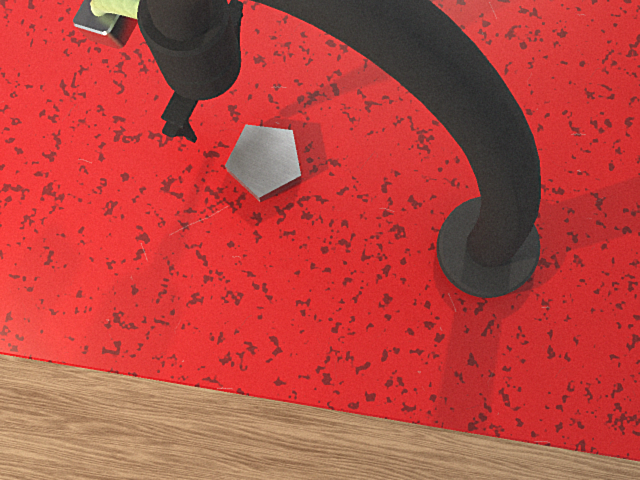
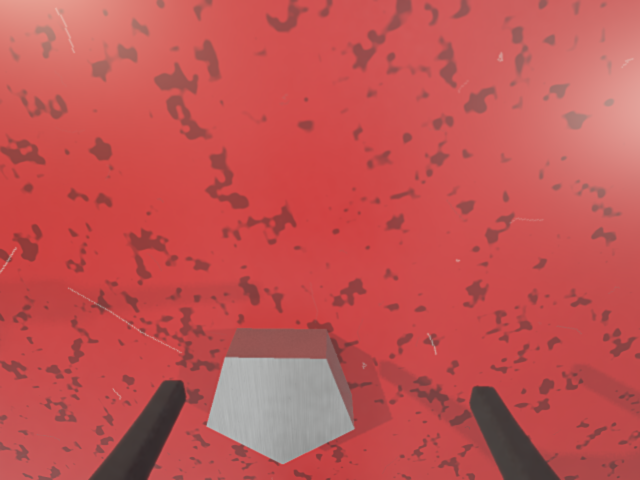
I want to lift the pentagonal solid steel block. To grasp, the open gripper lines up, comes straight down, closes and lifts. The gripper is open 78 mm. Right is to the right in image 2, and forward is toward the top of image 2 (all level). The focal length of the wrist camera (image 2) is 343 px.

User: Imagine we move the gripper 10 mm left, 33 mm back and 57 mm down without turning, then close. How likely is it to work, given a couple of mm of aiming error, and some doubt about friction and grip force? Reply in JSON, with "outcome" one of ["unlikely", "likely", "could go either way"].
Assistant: {"outcome": "could go either way"}

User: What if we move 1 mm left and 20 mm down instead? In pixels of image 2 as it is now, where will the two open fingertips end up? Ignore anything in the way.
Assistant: [204, 342] and [442, 346]

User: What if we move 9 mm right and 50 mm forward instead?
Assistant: [193, 217] and [553, 220]
